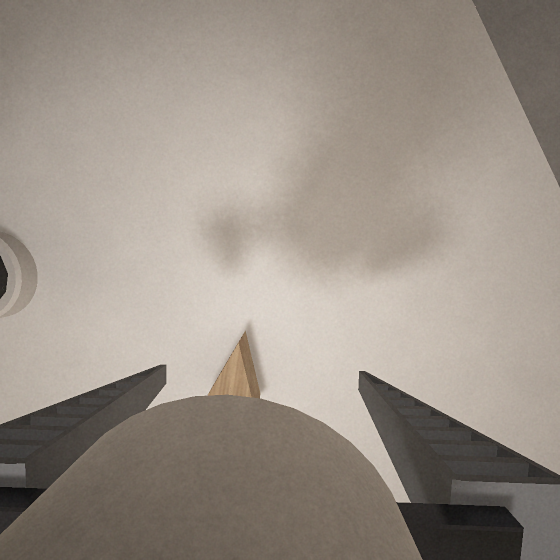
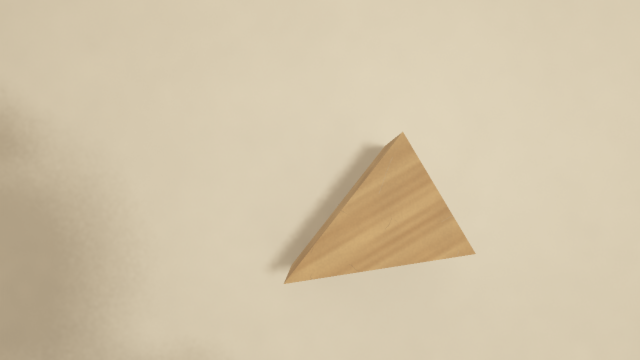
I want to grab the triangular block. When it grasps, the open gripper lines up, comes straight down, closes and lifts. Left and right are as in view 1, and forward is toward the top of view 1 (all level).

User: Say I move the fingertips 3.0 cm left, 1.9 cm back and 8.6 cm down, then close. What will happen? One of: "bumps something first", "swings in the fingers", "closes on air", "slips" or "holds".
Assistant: closes on air

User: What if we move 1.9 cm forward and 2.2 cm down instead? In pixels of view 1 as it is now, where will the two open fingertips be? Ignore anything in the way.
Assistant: (181, 328) and (349, 333)

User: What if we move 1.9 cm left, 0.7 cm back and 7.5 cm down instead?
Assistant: (183, 343) and (308, 346)

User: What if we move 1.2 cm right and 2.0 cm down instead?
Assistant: (201, 359) and (370, 365)

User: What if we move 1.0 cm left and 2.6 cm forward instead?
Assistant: (145, 325) and (339, 330)
